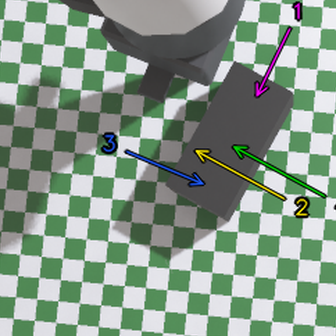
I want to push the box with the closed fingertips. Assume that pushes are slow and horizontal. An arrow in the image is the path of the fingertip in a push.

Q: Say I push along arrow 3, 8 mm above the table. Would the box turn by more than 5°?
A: Yes

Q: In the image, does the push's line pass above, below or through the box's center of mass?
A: Below it

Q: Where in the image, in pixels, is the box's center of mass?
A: (231, 143)

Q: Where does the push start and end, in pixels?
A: From (126, 151) to (202, 183)
